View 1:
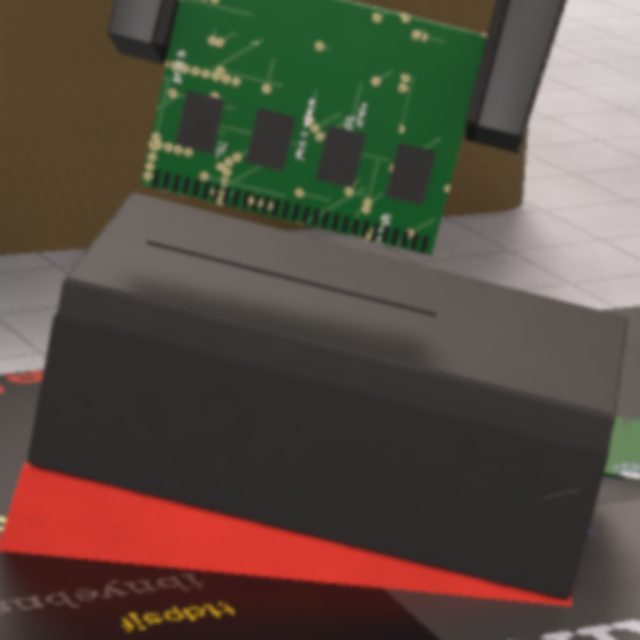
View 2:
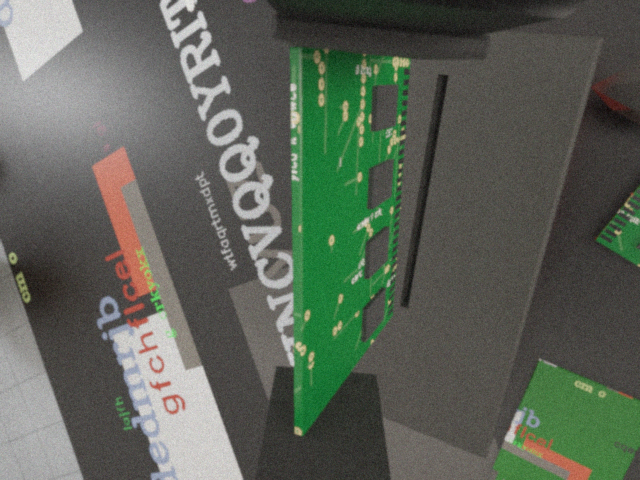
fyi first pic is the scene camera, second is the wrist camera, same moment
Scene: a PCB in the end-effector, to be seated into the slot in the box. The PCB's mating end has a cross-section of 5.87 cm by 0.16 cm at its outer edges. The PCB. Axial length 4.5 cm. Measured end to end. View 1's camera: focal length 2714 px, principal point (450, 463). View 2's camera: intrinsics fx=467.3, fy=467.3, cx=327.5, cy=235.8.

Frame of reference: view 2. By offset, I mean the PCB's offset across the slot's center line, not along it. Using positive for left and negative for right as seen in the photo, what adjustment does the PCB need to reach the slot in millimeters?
-2.3 mm
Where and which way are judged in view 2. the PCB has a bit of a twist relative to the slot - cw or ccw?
ccw
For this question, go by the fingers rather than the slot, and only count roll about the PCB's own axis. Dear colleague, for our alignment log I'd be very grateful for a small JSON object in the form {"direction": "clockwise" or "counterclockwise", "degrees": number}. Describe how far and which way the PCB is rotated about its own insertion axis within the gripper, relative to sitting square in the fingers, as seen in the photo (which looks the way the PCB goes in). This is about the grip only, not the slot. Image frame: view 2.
{"direction": "counterclockwise", "degrees": 4}
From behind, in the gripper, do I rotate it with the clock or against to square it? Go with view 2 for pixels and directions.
with
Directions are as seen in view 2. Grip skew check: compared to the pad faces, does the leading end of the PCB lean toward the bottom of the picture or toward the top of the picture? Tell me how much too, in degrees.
1° up
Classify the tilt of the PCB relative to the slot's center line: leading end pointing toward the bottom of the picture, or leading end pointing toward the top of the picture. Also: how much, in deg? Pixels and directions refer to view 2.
1° up
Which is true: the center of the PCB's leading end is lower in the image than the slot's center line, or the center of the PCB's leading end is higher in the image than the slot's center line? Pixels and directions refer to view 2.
higher
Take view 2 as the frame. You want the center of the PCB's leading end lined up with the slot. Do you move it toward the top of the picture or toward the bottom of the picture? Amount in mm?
3.3 mm down
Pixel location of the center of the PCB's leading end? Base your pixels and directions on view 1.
(287, 219)
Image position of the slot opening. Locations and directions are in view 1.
(291, 278)
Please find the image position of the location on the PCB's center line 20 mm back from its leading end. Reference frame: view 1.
(309, 124)
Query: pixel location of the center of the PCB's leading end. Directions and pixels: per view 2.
(397, 197)
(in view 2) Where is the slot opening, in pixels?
(421, 201)
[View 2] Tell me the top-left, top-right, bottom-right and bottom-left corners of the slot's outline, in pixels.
(437, 74), (448, 75), (408, 308), (399, 305)
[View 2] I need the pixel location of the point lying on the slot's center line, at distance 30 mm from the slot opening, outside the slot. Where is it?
(380, 234)
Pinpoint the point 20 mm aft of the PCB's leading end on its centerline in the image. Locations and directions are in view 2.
(364, 221)
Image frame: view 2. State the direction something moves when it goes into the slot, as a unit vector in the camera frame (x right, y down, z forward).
[0.44, -0.28, 0.86]
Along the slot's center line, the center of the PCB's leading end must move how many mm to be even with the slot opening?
12.6 mm
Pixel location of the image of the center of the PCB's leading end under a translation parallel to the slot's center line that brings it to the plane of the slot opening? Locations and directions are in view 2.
(413, 187)
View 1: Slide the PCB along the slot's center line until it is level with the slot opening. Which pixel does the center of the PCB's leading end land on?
(274, 278)
